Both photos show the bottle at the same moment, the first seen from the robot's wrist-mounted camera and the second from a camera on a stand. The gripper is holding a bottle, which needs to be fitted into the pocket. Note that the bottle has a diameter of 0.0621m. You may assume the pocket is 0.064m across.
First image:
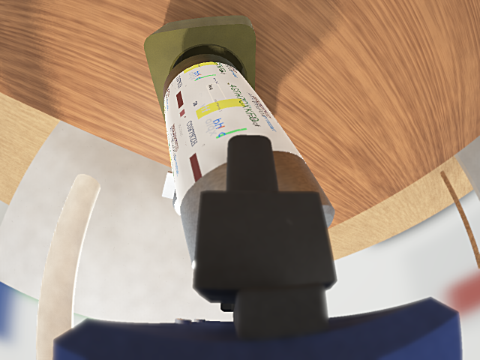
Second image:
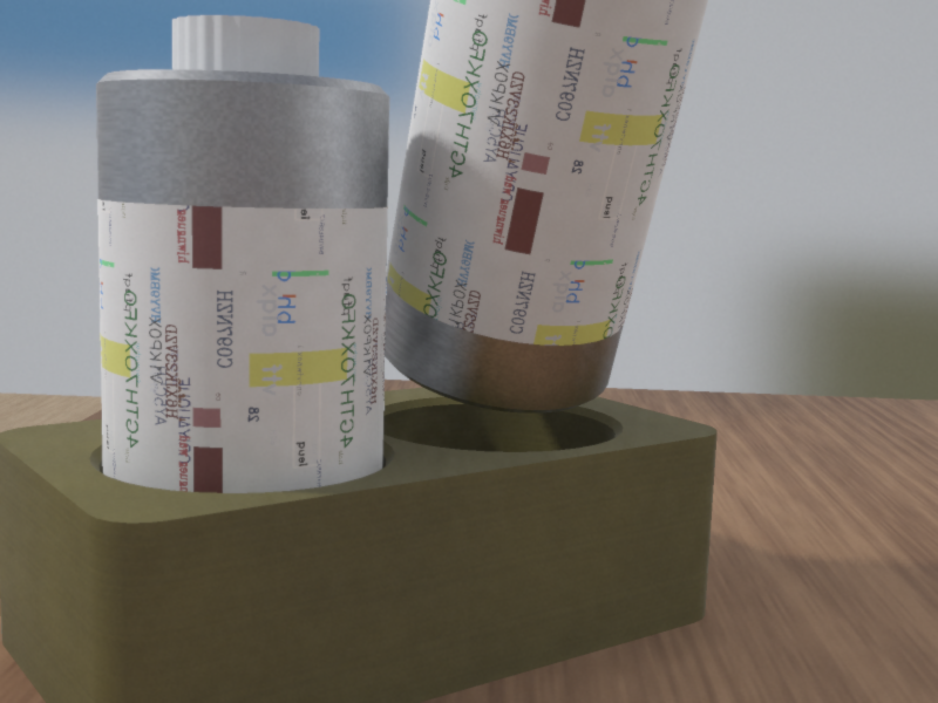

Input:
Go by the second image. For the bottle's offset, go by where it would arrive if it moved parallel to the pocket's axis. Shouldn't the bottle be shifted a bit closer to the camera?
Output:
Yes
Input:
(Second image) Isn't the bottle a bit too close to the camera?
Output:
No
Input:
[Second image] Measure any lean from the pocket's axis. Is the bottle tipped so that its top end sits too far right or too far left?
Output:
right
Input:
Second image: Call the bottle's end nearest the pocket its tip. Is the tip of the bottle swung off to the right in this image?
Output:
No.
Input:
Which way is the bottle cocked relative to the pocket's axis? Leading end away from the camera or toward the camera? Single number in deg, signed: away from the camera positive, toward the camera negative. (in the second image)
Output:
+15
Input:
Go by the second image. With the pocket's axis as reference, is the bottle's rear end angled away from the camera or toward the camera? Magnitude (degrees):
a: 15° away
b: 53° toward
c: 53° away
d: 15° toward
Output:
d
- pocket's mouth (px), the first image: (207, 80)
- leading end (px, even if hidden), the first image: (202, 89)
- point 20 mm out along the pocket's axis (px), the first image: (204, 92)
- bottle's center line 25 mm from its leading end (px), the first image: (209, 106)
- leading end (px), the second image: (492, 359)
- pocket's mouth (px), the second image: (494, 421)
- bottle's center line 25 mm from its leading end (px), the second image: (510, 271)
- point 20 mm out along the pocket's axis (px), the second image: (496, 346)
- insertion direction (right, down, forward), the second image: [-0.03, 0.99, 0.16]
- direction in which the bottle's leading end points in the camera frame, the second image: [-0.18, 0.89, 0.41]
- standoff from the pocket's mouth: 1.63 cm
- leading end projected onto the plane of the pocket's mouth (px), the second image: (490, 419)
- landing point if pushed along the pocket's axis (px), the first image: (204, 80)
